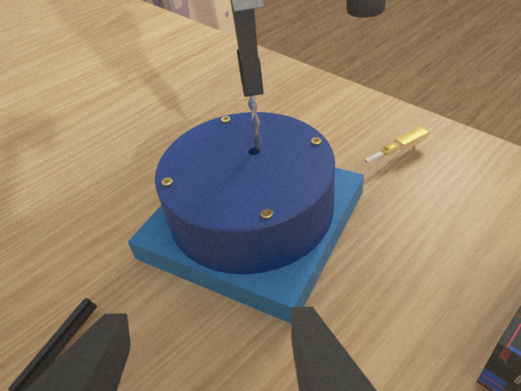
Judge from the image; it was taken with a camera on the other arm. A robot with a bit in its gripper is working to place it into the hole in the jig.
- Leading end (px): [258, 147]
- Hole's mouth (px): [254, 151]
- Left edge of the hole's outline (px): [248, 152]
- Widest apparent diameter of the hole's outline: 12 px
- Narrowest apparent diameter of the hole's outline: 7 px
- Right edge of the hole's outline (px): [259, 150]
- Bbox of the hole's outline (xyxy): [248, 147, 259, 155]
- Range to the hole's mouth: 29.3 cm
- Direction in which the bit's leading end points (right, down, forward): [0.10, 0.71, 0.70]
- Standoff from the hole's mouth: 0.0002 m
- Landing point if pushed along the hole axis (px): [258, 148]
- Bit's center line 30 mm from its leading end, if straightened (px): [253, 108]
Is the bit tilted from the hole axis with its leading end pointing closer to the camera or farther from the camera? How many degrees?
0°
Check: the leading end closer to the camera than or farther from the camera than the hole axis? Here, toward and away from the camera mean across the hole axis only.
Farther
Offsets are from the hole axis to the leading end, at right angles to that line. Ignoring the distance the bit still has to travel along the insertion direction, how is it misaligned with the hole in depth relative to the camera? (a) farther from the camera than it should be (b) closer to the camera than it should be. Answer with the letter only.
a
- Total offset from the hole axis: 0.0040 m
